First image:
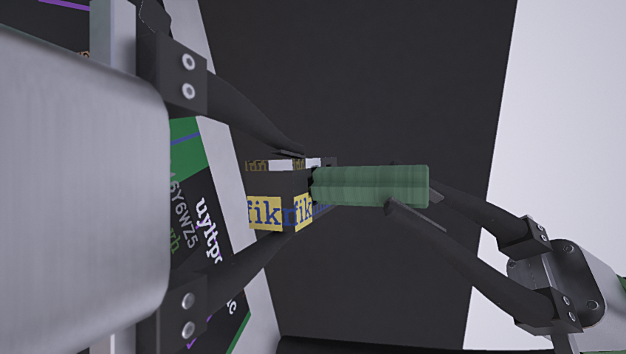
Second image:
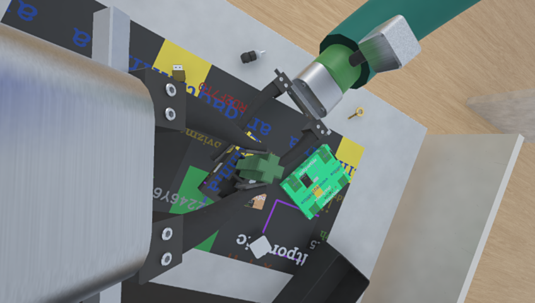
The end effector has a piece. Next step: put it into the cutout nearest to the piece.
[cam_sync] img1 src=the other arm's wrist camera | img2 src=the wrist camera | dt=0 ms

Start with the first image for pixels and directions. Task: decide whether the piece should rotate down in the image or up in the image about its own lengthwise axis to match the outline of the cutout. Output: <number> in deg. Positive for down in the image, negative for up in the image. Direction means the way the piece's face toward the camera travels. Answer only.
-19
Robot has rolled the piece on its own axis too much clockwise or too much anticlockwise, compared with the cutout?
anticlockwise
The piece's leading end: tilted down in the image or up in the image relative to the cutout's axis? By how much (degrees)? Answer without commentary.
0°
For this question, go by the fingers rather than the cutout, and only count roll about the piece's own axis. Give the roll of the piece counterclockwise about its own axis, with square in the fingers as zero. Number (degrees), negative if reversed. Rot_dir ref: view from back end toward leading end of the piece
-19
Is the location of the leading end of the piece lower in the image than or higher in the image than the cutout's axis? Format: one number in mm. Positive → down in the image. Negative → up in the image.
0.3
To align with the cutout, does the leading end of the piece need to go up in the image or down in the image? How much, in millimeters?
0.3 mm up
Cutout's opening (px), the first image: (315, 185)
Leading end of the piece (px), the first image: (316, 185)
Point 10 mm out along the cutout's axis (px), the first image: (331, 185)
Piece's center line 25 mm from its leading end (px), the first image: (357, 186)
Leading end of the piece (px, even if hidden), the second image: (246, 167)
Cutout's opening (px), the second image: (246, 167)
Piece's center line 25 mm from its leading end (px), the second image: (254, 167)
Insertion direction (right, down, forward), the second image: [-0.38, 0.02, 0.92]
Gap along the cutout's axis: 0.2 mm
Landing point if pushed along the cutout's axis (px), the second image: (246, 167)
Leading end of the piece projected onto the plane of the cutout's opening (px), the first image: (315, 185)
